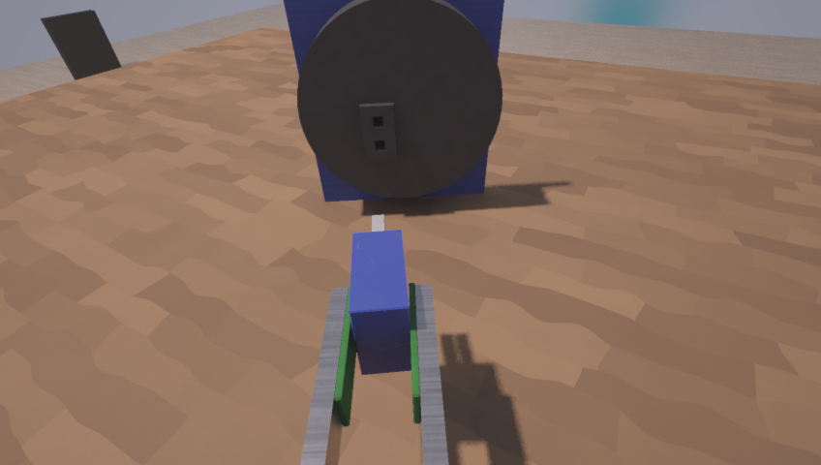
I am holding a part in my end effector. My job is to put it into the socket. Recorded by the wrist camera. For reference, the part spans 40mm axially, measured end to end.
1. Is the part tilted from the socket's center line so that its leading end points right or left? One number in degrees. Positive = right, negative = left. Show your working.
Leading end at (379, 234)
30 mm back along its center line: (382, 309)
If it were straight, that would be at (378, 309)
The difference has a component of 3.6 px right
At about 3.94 px/mm, that's 3.6 / 3.94 = 0.9 mm
Its tail end leans asin(0.9 / 30) = 2° that way, so its leading end points left
So: -2

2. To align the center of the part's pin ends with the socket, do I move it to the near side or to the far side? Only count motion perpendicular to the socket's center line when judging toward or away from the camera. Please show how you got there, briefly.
Leading end at (379, 234), socket at (379, 134)
Gap along the axis ≈ 78.2 mm
Pushed straight in, it lands at (381, 129)
Its miss has a component of 4.7 px to the near side
Scale that way ≈ 1.99 px/mm
Offset = 4.7 / 1.99 = 2.4 mm
So: Far side

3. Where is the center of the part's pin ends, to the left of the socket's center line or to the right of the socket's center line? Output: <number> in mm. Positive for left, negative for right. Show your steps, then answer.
Leading end at (379, 234), socket at (379, 134)
Gap along the axis ≈ 78.2 mm
Pushed straight in, it lands at (381, 129)
Its miss has a component of 2.3 px right
Scale that way ≈ 2.12 px/mm
Offset = 2.3 / 2.12 = 1.1 mm
So: -1.1
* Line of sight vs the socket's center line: 25 degrees
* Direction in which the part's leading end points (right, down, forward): [-0.08, -0.63, 0.77]
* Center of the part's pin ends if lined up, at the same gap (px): (376, 240)
